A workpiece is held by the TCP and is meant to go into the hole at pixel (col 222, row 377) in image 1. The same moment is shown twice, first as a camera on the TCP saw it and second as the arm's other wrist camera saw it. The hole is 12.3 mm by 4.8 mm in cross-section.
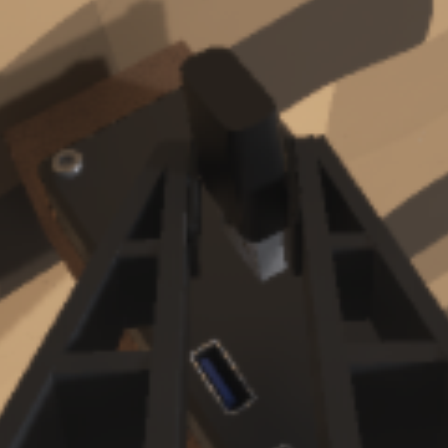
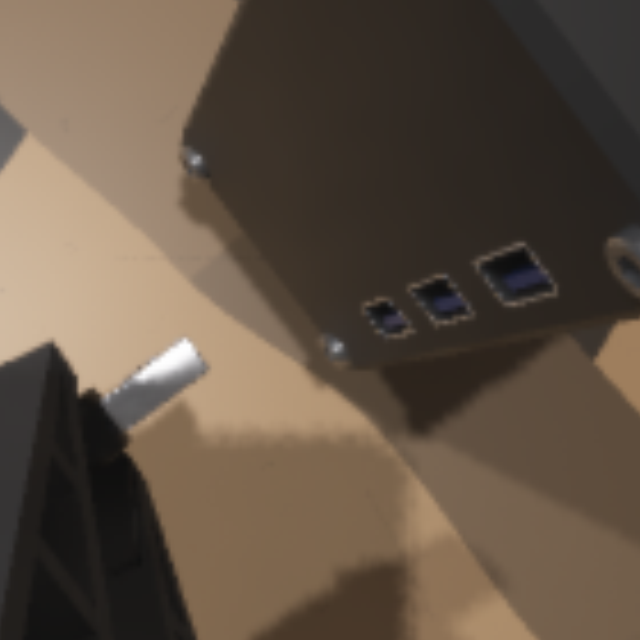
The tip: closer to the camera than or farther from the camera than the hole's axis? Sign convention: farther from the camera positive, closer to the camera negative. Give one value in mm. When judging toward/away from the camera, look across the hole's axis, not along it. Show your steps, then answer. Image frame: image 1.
Image 1: tip at [253, 248], hole at [222, 377]
Image 2: tip at [196, 351], hole at [440, 300]
Let g be the gap along the axis, d the offset away from image 1's camera, and s the offset to the right in image 1
s ≈ 7.7 mm
In image 1 it looks 18.2 mm out along the axis: 0.38 g + 0.92 d - 0.05 s = 18.2
In image 2 it looks 23.8 mm out along the axis: 0.96 g + 0.25 d - 0.15 s = 23.8
Solving: g = 23.2 mm, d = 10.6 mm
Answer: +10.6
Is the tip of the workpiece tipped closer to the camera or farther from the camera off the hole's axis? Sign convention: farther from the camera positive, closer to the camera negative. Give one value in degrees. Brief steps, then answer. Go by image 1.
Tip at [253, 248]
30 mm back along its center line: [231, 118]
If it were straight, that would be at [242, 135]
The difference has a component of 19.4 px farther from the camera
At about 6.23 px/mm, that's 19.4 / 6.23 = 3.1 mm
Its tail end leans asin(3.1 / 30) = 6° that way, so its tip points closer to the camera
Answer: -6
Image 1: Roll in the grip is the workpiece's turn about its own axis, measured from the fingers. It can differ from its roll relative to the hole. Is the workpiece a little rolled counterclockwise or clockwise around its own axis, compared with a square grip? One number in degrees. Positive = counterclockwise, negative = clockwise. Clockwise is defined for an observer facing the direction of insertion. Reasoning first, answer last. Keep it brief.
Across its tip, its midline runs from [240, 255] to [265, 241]
Square in the fingers, that would run from [238, 249] to [267, 247]
So it's rolled about 29° counterclockwise
Answer: +29
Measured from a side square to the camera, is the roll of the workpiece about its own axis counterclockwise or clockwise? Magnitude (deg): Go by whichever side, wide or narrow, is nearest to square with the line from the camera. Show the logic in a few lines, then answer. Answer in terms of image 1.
Across its tip, its midline runs from [240, 255] to [265, 241]
Square to the camera, that would run from [238, 251] to [267, 246]
So it's rolled about 23° counterclockwise
Answer: counterclockwise, 23°
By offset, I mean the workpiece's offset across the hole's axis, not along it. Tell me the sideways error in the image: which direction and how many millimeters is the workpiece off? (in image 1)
Right, 7.7 mm
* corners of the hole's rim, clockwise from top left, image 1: [191, 356], [215, 341], [254, 398], [229, 414]
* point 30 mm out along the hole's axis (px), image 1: [207, 297]
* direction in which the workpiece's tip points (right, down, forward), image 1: [0.12, 0.62, 0.78]
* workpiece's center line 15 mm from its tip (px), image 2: [89, 430]
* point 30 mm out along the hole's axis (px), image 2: [218, 469]
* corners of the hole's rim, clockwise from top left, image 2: [410, 289], [444, 276], [472, 313], [436, 323]
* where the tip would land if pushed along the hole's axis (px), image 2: [361, 225]
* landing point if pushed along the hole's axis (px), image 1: [259, 314]
